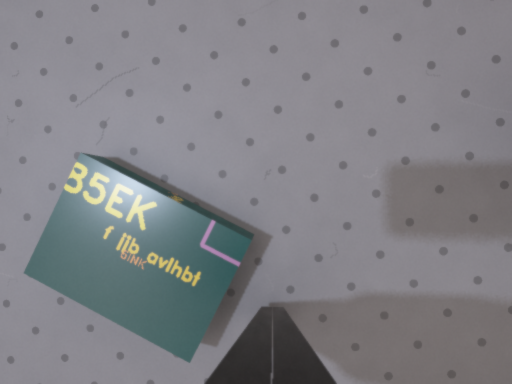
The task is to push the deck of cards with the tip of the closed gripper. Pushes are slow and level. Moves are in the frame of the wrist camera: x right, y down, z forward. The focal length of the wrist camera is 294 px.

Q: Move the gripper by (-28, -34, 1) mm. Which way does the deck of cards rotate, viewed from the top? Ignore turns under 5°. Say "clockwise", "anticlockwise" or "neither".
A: anticlockwise

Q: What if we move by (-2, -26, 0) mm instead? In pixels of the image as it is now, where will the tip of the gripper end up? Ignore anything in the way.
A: (268, 263)

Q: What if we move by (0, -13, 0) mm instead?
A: (272, 289)

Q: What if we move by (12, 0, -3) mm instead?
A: (298, 319)

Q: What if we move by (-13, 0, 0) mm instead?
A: (246, 317)
